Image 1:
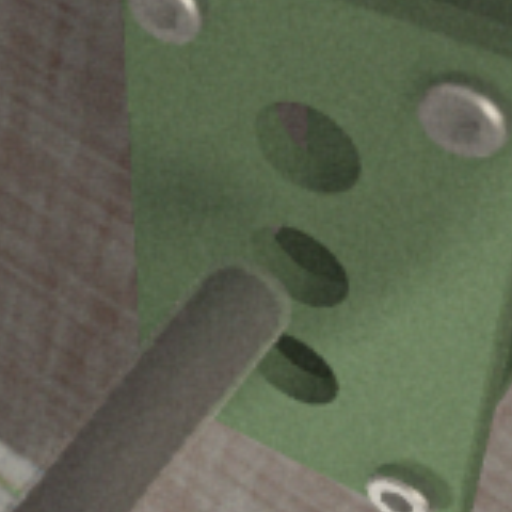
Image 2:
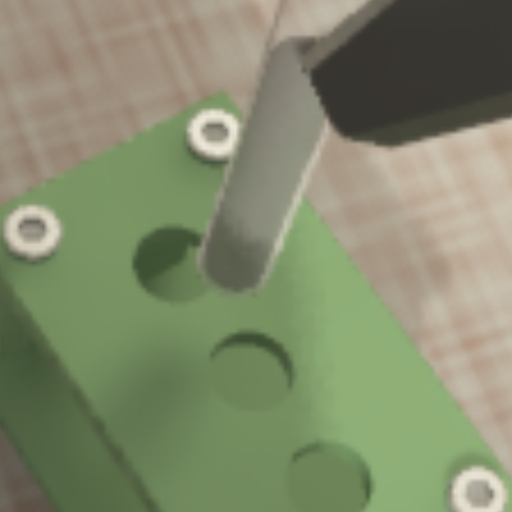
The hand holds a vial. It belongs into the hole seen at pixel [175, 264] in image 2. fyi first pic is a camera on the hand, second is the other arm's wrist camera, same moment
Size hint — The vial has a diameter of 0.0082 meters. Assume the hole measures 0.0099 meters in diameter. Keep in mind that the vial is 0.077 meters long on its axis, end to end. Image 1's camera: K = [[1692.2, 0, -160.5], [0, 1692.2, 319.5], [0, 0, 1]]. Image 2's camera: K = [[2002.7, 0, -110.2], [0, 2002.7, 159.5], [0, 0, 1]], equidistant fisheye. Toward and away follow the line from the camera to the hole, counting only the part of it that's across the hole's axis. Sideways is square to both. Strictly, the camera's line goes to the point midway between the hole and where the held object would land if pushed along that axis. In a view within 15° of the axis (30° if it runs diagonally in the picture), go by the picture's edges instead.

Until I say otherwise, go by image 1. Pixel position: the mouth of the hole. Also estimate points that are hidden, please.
(306, 148)
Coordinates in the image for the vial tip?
(253, 288)
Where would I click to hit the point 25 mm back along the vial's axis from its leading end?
(78, 503)
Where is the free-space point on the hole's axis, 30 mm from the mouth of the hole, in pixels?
(103, 397)
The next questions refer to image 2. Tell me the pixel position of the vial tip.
(232, 268)
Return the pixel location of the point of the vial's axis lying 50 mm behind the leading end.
(319, 30)
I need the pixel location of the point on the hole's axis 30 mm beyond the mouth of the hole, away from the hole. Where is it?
(214, 134)
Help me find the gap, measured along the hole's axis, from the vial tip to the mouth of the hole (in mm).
10 mm
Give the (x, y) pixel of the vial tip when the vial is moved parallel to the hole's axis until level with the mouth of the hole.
(218, 307)
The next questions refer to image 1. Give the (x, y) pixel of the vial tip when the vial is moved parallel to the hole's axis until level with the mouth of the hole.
(315, 209)
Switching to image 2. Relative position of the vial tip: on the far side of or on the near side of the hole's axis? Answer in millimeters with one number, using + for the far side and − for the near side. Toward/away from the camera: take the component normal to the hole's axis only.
-4
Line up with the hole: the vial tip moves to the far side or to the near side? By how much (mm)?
far side, 4 mm
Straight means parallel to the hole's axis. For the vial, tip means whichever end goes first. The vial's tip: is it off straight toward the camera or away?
Away, by 2°.
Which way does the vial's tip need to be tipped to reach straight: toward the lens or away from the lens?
Toward the lens, by 2°.
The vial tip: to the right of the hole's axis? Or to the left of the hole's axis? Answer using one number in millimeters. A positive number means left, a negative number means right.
-6
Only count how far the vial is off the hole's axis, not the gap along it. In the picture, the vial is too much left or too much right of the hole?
Too much right
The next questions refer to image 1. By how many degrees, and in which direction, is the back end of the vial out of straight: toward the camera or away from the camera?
2°, away from the camera
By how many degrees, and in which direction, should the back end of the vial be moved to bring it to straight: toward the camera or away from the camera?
2°, toward the camera
